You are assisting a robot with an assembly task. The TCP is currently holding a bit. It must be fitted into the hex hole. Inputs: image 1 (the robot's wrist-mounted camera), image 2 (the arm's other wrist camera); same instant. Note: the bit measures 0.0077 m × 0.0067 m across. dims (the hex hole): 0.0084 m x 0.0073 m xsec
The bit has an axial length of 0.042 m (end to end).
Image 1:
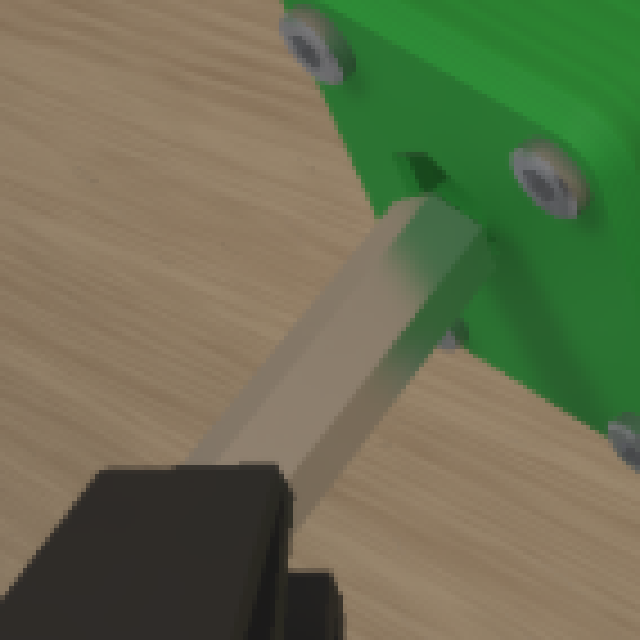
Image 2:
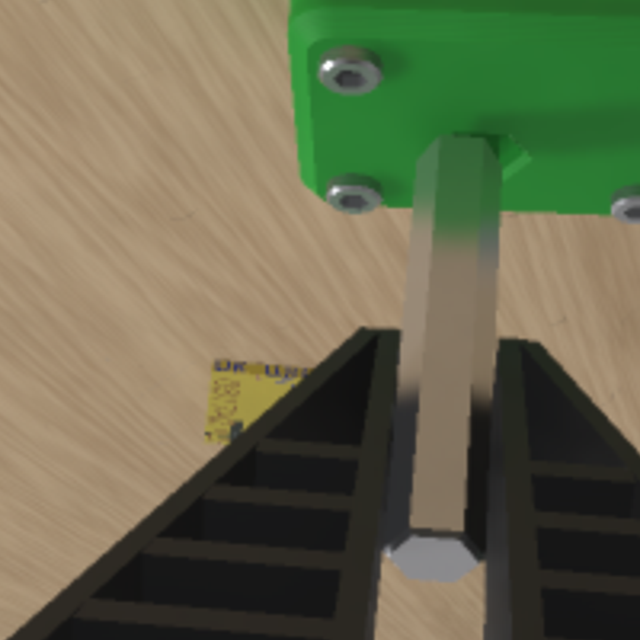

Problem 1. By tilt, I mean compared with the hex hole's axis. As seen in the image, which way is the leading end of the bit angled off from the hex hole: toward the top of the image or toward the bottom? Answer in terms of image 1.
top
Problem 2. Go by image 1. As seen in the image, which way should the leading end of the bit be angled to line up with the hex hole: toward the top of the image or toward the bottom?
bottom
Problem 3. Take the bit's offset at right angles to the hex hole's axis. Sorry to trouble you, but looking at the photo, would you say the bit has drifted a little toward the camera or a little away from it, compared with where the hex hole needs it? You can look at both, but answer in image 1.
toward
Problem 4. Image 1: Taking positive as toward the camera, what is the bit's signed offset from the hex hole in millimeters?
+4.0 mm
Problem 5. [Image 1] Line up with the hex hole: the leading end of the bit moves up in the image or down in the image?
Up
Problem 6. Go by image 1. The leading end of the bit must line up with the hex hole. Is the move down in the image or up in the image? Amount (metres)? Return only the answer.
0.0015 m up
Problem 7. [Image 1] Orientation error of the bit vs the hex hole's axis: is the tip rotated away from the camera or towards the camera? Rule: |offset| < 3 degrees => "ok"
Away
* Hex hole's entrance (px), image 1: [445, 203]
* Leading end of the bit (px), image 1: [448, 230]
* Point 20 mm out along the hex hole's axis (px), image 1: [220, 388]
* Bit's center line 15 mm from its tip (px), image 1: [325, 388]
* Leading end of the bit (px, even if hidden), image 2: [459, 159]
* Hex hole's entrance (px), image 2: [479, 157]
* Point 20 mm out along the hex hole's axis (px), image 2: [476, 354]
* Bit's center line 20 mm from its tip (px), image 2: [448, 328]
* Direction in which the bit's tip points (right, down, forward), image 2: [0.08, -0.73, 0.68]
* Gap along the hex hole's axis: 0.0026 m
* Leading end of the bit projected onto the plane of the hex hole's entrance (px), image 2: [460, 135]
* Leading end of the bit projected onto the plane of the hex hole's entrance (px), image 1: [476, 207]
